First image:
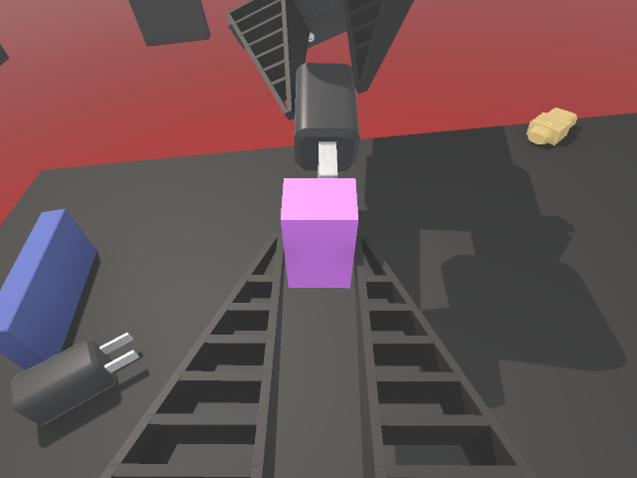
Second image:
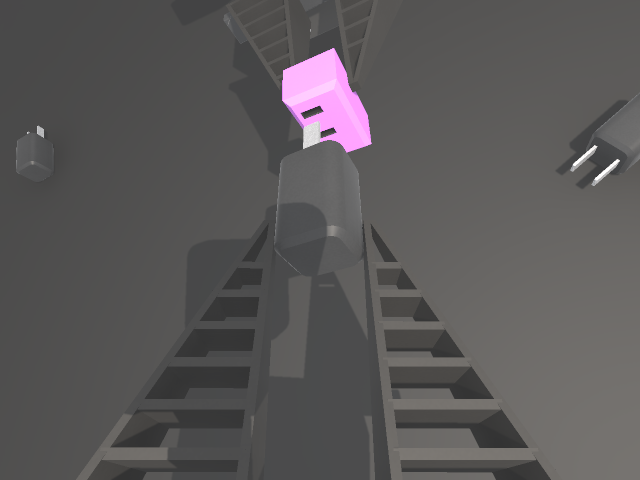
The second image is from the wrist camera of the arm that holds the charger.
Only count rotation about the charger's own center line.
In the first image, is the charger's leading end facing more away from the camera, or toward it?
toward

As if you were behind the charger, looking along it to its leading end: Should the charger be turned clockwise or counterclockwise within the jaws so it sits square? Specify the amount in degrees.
clockwise, 27 deg

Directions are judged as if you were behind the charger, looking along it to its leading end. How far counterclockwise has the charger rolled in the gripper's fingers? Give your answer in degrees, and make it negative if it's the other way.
+27
